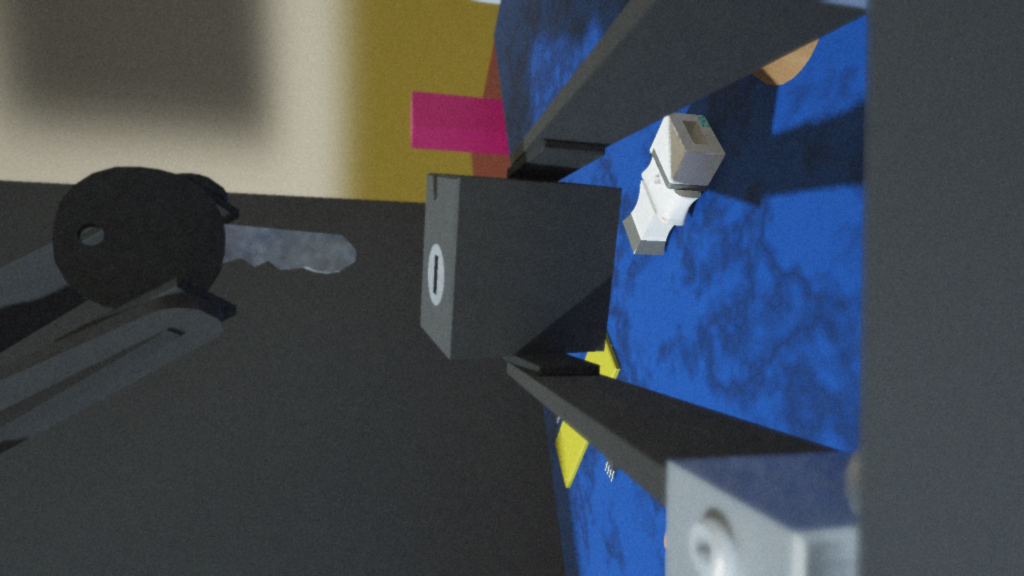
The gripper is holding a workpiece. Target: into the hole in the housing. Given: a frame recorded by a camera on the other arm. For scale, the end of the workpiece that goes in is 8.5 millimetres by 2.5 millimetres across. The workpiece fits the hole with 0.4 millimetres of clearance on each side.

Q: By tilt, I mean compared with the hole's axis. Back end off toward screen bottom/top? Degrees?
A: Toward screen top, 3.6°
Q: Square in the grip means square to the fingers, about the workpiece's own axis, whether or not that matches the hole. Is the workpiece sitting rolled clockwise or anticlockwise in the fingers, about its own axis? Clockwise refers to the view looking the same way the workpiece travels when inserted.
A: Clockwise
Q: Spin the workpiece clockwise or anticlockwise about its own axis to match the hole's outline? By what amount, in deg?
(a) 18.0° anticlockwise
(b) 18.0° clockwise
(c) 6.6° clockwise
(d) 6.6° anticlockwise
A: b
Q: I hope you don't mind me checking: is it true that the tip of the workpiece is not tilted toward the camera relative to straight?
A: Yes
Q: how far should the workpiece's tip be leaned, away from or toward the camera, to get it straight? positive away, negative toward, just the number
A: -6.6°
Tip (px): (354, 256)
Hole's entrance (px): (435, 274)
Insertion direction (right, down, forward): [0.93, -0.01, 0.38]
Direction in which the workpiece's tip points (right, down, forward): [0.87, 0.05, 0.48]
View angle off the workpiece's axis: 76.3°
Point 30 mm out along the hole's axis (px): (300, 274)
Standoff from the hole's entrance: 18.8 mm
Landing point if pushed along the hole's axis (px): (436, 257)
